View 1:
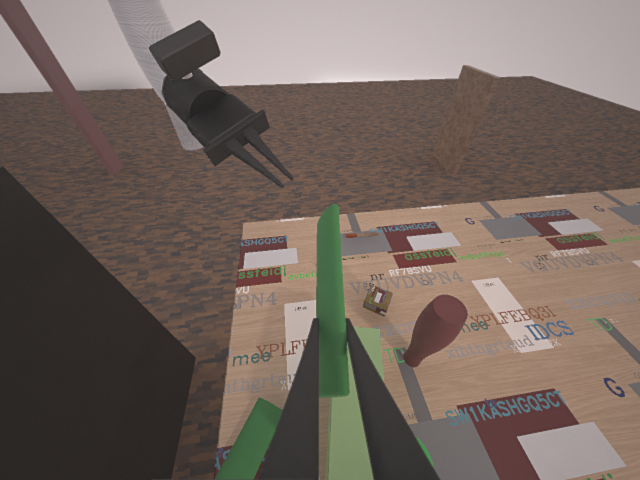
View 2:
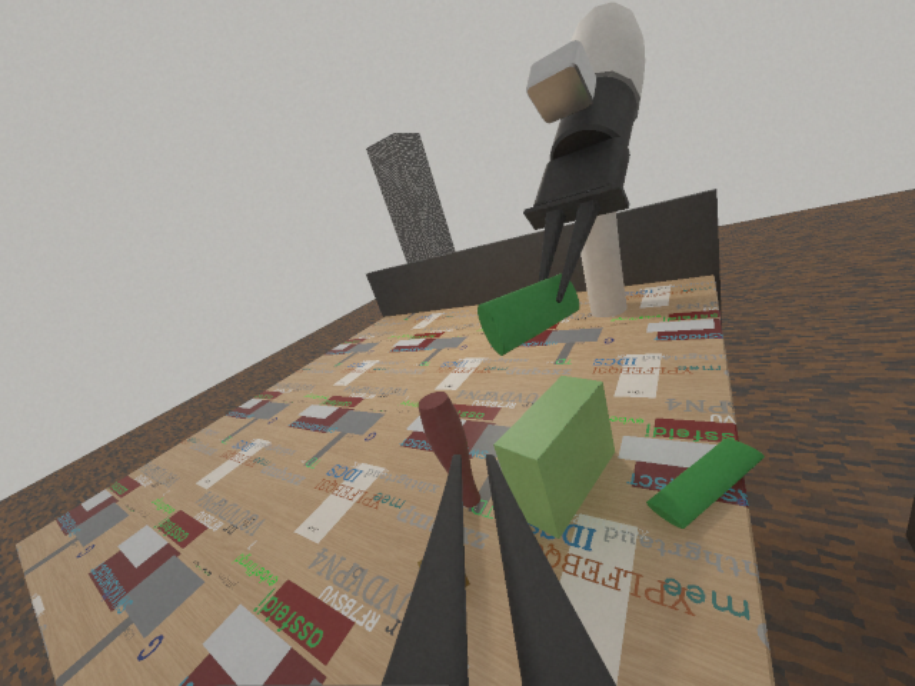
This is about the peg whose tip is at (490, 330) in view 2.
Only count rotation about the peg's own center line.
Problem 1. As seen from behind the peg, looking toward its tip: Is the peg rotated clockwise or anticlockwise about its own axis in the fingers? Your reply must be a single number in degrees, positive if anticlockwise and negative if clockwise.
-19
